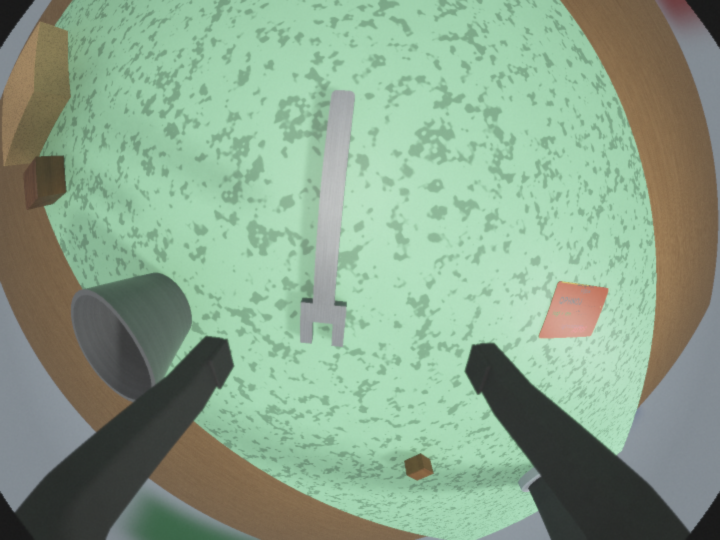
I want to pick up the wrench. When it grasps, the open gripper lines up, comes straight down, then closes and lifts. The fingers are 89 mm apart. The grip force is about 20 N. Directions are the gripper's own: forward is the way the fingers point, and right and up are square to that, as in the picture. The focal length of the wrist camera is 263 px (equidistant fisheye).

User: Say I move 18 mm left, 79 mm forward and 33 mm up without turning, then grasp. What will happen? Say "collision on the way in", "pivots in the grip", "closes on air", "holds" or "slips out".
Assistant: holds

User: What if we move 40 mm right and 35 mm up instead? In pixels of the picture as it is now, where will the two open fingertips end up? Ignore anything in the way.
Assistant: (335, 265) and (568, 272)

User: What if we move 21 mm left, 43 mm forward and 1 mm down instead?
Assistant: (228, 304) and (397, 311)
